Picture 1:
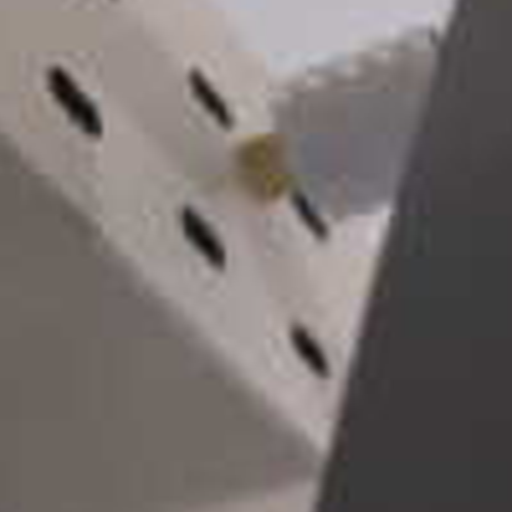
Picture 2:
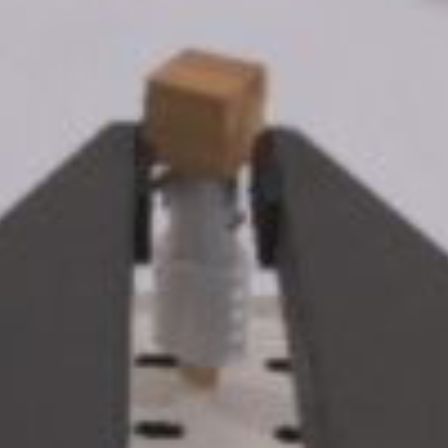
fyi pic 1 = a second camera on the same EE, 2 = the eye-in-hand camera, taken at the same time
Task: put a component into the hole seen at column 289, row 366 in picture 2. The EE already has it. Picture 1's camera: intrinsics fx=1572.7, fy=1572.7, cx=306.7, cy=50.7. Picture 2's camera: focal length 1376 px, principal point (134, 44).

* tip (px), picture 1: (249, 175)
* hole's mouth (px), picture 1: (309, 215)
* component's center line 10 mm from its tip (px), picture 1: (372, 130)
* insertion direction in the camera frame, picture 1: [-0.88, 0.33, 0.34]
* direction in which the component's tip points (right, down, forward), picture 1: [-0.87, 0.34, 0.37]
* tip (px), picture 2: (198, 378)
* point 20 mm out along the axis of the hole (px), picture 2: (302, 211)
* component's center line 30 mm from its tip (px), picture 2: (204, 137)
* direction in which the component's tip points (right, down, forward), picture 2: [0.00, 0.92, 0.39]
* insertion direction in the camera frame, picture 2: [-0.03, 0.93, 0.38]
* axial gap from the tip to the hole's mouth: 0.7 mm
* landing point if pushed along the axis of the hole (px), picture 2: (198, 383)
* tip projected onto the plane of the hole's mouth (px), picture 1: (240, 178)

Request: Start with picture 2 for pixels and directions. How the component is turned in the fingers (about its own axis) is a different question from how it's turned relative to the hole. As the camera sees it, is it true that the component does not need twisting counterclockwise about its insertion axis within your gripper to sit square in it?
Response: No

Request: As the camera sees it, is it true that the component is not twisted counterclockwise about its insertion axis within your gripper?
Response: Yes

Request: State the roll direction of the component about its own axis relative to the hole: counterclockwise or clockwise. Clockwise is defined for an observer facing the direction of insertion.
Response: clockwise

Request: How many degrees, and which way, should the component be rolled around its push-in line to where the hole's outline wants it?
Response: 29.4° counterclockwise.

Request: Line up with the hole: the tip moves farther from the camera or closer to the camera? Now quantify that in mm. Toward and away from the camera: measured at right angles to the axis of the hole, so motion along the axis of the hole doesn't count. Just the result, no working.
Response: farther, 5.0 mm

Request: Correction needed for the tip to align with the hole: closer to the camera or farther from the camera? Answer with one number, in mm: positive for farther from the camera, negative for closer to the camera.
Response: 5.0

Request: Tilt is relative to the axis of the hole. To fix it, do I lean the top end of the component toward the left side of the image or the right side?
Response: Right side

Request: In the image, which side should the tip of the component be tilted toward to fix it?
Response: Left
